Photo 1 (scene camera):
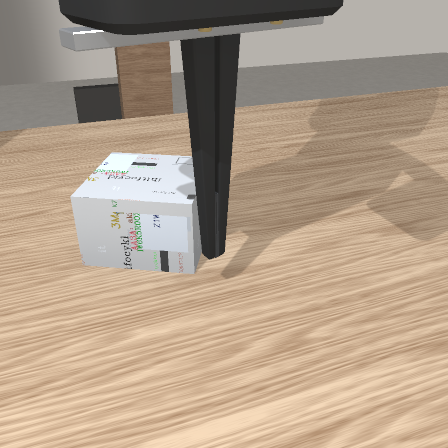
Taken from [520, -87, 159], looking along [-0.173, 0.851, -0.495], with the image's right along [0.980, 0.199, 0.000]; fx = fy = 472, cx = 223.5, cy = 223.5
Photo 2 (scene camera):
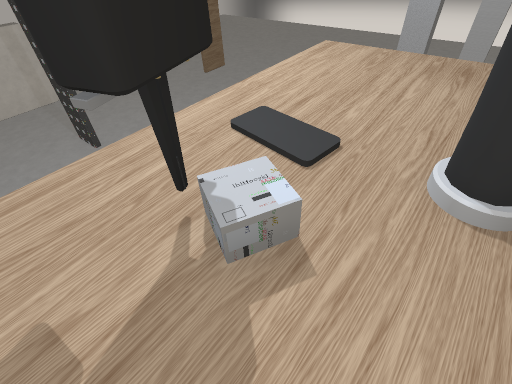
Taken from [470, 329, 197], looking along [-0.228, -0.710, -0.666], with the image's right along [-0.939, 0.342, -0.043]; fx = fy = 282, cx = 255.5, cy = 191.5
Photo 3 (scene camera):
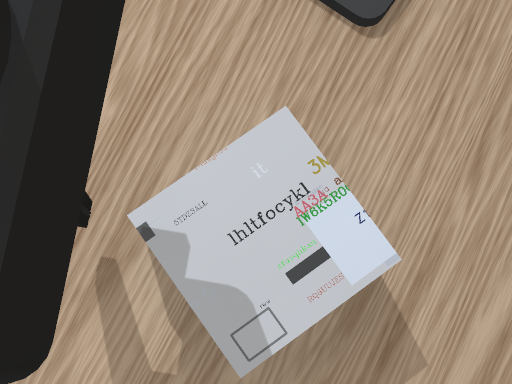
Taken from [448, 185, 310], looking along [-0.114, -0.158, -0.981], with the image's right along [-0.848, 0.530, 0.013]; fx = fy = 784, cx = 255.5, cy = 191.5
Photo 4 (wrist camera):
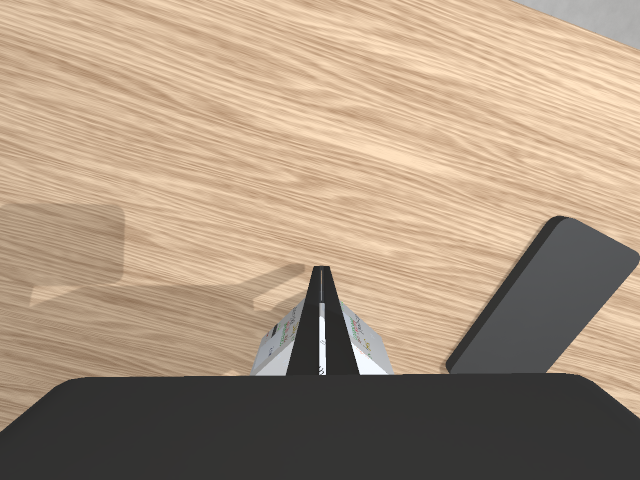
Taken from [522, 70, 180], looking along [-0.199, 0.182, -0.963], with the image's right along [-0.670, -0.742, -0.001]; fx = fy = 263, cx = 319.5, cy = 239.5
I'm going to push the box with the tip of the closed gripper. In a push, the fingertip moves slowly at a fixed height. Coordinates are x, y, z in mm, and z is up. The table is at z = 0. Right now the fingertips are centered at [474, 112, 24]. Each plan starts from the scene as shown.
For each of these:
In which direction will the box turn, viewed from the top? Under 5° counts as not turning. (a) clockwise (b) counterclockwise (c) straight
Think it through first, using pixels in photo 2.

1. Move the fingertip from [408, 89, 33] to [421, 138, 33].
Center of mass: [248, 206]
Path: [239, 152] to [242, 183]
Looking along the push, its line passes 3 mm right of the center of mass.
That leaves almost no lever to turn it.
Answer: c

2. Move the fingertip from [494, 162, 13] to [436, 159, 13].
Center of mass: [248, 206]
Path: [171, 241] to [236, 218]
Looking along the push, its line passes 1 mm right of the center of mass.
That leaves almost no lever to turn it.
Answer: c

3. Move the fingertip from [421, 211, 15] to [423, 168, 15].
Center of mass: [248, 206]
Path: [275, 258] to [252, 219]
The line of the push goes through the center of mass.
That leaves almost no lever to turn it.
Answer: c

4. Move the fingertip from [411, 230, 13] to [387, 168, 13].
Center of mass: [248, 206]
Path: [296, 275] to [290, 210]
Looking along the push, its line passes 38 mm right of the center of mass.
Pushing on the right turns it counterclockwise.
Answer: b

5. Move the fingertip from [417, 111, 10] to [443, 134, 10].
Center of mass: [248, 206]
Path: [240, 183] to [221, 205]
Looking along the push, its line passes 30 mm right of the center of mass.
Pushing on the right turns it counterclockwise.
Answer: b

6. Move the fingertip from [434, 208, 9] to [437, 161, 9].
Center of mass: [248, 206]
Path: [256, 264] to [235, 223]
Looking along the push, its line passes 14 mm left of the center of mass.
Pushing on the left turns it clockwise.
Answer: a
